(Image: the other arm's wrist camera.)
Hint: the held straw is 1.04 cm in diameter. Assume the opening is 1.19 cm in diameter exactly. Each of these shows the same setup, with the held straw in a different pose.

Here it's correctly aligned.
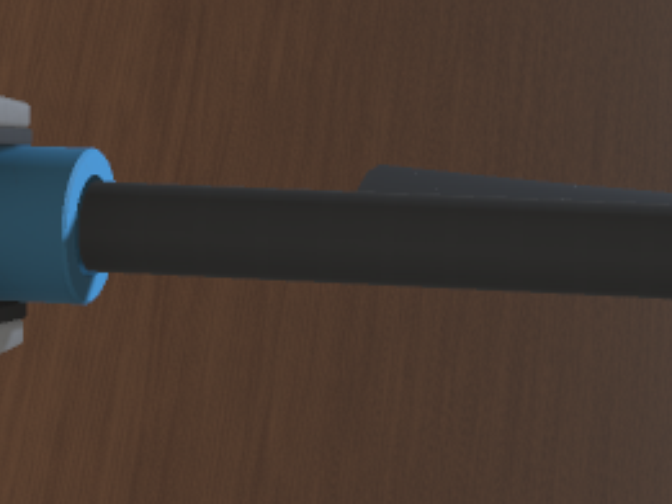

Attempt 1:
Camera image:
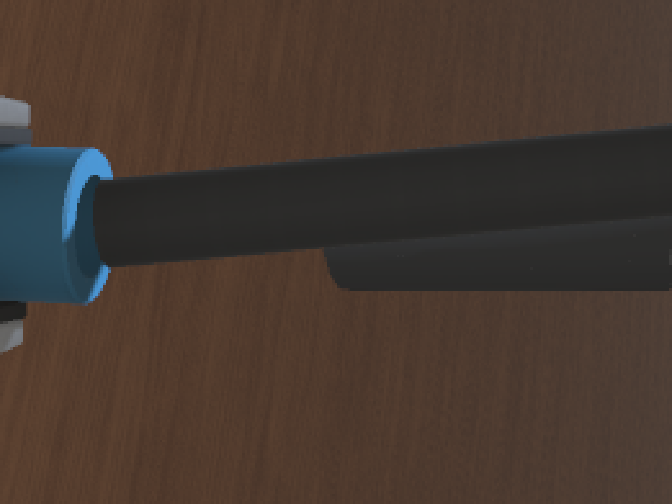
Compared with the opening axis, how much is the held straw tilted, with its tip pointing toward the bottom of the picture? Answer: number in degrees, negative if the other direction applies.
8
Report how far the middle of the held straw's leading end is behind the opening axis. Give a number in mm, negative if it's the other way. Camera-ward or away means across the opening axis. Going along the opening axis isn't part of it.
2.3
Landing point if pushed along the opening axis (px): (99, 223)
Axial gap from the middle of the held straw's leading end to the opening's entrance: 0.9 mm

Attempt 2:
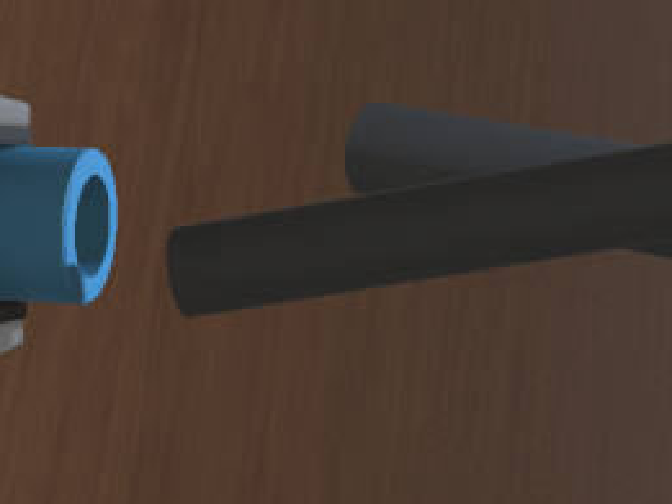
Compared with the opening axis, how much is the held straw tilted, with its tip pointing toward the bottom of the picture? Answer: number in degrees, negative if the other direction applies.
12
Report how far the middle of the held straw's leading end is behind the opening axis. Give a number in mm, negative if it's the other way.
-1.6
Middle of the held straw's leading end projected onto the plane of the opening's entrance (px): (85, 267)
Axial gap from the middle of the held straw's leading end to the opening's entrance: 11.3 mm

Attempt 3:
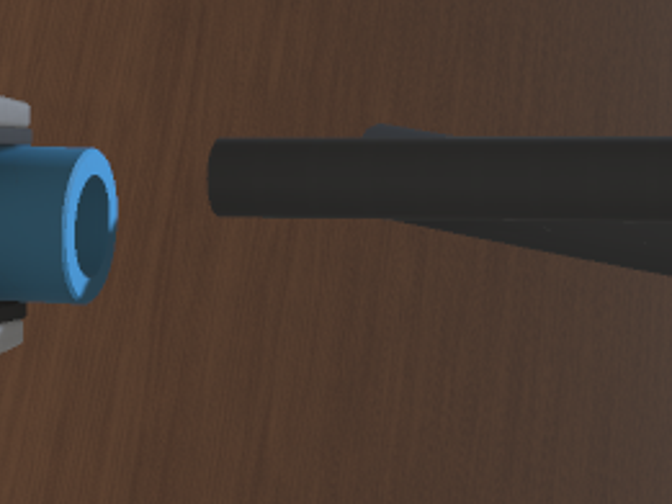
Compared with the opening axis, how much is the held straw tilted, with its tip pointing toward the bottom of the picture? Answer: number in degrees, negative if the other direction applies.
2
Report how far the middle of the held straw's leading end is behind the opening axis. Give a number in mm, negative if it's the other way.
22.1
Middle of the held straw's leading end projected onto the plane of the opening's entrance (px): (153, 174)
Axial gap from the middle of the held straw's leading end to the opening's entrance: 9.1 mm

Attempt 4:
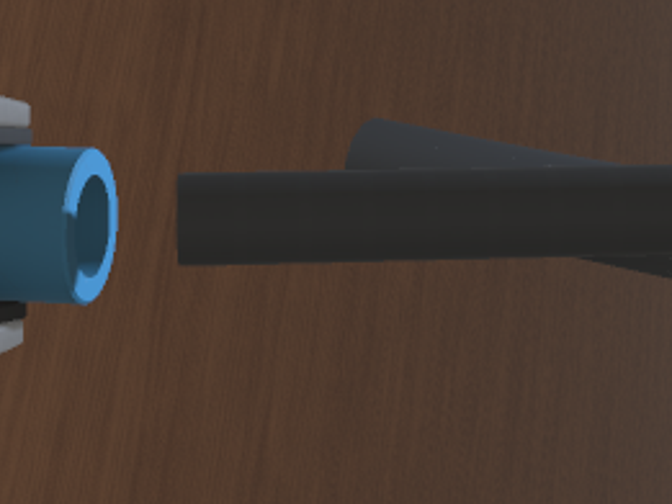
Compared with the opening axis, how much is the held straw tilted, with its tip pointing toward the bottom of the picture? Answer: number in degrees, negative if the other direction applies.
4
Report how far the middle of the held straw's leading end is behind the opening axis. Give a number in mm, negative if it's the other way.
-4.3
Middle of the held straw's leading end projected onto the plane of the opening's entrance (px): (80, 215)
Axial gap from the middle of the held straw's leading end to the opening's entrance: 11.3 mm

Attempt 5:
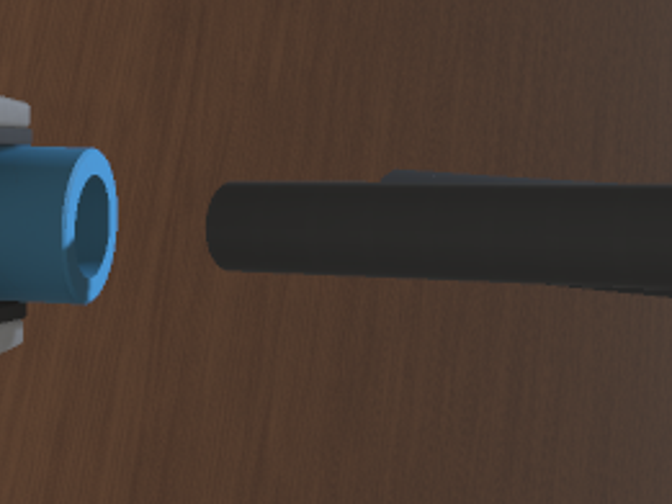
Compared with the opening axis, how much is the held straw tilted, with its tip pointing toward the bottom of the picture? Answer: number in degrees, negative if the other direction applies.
1
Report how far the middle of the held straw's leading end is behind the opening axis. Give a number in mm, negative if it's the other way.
2.3
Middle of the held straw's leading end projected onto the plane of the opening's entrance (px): (100, 220)
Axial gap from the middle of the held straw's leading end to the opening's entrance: 15.7 mm

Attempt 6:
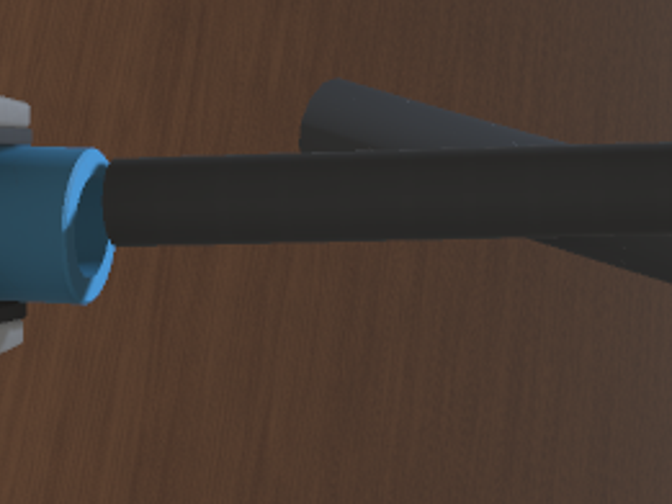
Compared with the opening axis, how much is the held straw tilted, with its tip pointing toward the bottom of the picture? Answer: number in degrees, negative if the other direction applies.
4
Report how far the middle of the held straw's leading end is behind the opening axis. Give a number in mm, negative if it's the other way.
2.6
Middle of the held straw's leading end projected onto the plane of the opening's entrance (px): (102, 202)
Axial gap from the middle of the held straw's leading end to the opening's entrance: 1.8 mm

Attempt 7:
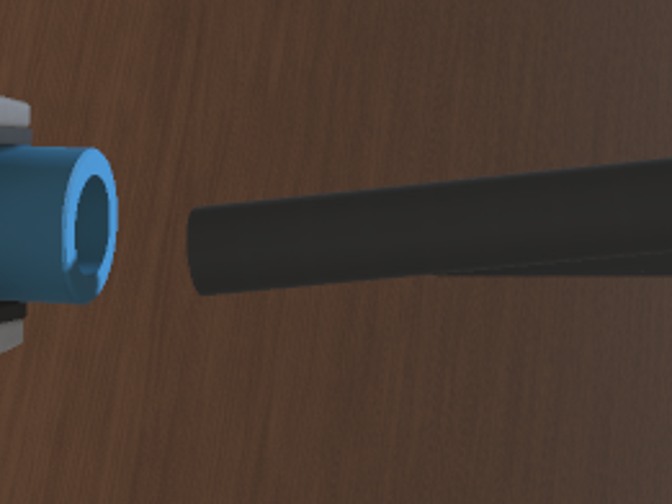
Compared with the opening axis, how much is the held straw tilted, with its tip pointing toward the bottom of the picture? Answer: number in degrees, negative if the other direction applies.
8
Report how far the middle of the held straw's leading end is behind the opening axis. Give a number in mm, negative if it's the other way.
2.8
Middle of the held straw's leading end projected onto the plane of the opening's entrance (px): (99, 246)
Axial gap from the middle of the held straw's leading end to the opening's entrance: 12.0 mm
